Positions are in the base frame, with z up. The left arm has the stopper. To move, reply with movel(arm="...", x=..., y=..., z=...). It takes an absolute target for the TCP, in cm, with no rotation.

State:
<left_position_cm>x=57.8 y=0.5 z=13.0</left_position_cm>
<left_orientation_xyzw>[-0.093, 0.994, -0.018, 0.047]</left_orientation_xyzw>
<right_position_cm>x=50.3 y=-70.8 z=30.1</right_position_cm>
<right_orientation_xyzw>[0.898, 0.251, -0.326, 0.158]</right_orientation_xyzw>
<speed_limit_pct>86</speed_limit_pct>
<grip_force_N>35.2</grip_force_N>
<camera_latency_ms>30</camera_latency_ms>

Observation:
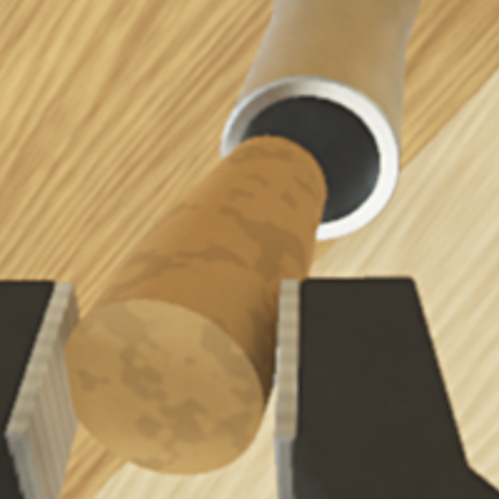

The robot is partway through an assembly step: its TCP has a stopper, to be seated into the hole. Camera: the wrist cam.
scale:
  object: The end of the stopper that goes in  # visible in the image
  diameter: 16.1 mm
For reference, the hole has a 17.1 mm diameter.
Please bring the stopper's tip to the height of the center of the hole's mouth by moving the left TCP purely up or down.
movel(arm="left", x=57.8, y=0.5, z=12.3)

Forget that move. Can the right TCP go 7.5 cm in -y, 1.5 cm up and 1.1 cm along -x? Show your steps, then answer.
Now at x=50.3 y=-70.8 z=30.1
Move by x=-1.1 y=-7.5 z=1.5
x: 50.3 - 1.1 = 49.2
y: -70.8 - 7.5 = -78.3
z: 30.1 + 1.5 = 31.6
Answer: movel(arm="right", x=49.2, y=-78.3, z=31.6)
